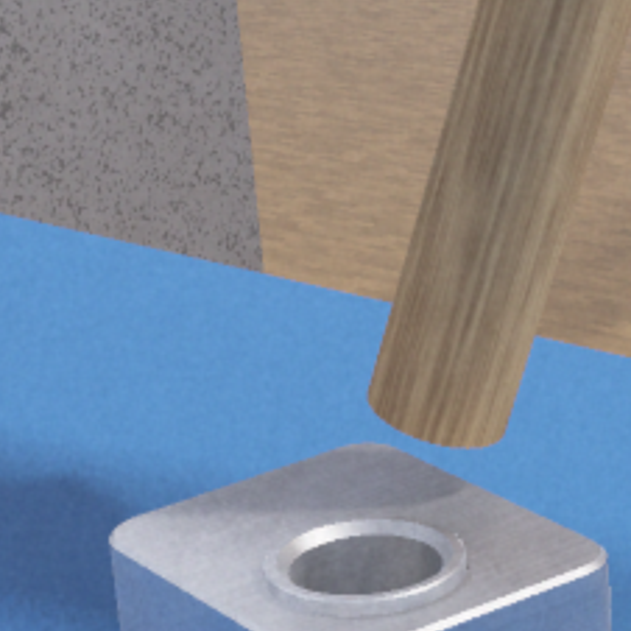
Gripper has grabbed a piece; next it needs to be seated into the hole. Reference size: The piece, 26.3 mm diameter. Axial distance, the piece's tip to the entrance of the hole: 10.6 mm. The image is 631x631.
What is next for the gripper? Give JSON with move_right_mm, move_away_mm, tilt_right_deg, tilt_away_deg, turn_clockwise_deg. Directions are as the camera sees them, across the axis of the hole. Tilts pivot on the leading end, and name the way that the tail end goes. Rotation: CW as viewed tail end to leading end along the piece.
{"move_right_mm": -15.0, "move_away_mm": -37.9, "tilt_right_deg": -19, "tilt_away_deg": 6, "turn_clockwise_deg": 0}
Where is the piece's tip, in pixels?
(436, 411)
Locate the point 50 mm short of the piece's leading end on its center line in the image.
(508, 167)
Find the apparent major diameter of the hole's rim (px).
154 px
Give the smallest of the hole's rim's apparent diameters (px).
64 px
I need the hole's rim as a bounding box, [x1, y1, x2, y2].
[287, 524, 441, 589]
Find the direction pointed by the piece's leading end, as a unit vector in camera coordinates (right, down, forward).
[-0.21, 0.88, 0.43]
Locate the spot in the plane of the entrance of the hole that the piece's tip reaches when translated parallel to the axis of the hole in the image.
(440, 464)
